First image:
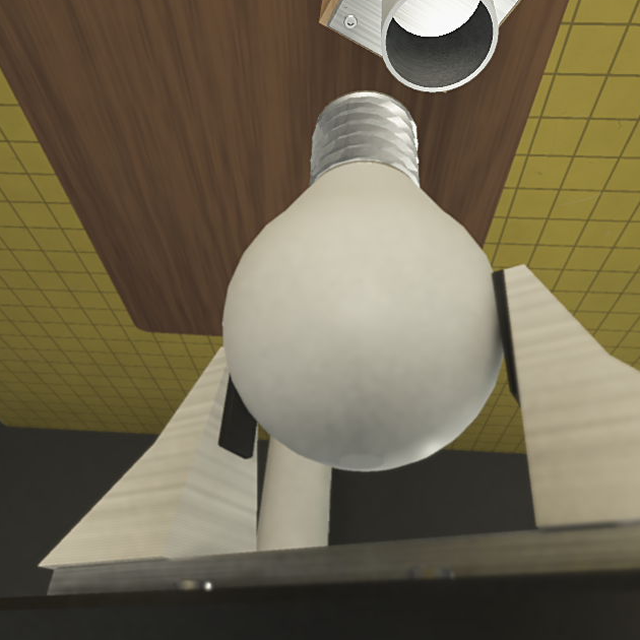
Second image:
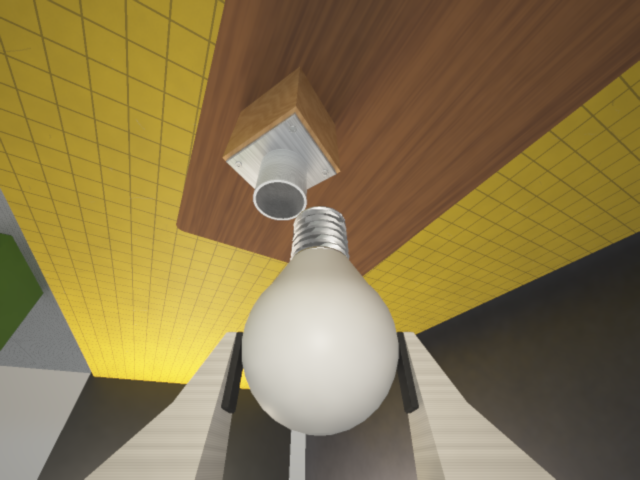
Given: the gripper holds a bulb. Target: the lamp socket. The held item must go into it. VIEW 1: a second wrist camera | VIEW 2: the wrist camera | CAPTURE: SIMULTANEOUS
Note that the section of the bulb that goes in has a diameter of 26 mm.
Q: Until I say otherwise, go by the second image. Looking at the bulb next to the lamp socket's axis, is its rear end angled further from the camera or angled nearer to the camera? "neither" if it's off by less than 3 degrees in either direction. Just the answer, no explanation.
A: neither
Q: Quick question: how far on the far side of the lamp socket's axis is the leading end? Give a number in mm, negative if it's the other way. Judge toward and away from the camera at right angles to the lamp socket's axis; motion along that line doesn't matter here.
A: -5.0
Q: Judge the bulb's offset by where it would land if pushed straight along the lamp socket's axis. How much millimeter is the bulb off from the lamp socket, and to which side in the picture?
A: 21.3 mm to the right
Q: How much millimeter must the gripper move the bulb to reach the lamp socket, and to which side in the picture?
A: 21.3 mm to the left
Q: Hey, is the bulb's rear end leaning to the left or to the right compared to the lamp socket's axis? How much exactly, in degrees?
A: 1 degree left
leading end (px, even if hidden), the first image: (364, 132)
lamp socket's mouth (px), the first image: (438, 41)
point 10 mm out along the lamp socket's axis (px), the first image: (440, 63)
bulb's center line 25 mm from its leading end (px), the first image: (363, 204)
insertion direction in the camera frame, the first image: [0.06, -0.81, 0.59]
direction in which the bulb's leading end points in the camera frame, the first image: [0.04, -0.81, 0.58]
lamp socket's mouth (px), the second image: (280, 201)
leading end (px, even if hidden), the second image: (319, 224)
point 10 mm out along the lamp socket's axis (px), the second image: (278, 214)
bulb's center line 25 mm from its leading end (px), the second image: (319, 265)
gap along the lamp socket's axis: 20.4 mm
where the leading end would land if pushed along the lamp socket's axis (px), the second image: (319, 197)
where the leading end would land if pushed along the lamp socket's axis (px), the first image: (367, 84)
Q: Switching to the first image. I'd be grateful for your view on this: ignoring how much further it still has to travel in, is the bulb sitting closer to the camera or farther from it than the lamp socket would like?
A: farther
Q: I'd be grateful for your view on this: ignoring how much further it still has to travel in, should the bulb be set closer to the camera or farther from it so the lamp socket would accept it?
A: closer
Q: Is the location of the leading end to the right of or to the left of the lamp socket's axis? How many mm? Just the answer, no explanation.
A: 18.8 mm left
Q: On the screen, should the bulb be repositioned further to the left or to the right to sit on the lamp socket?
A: It should be repositioned further to the right.
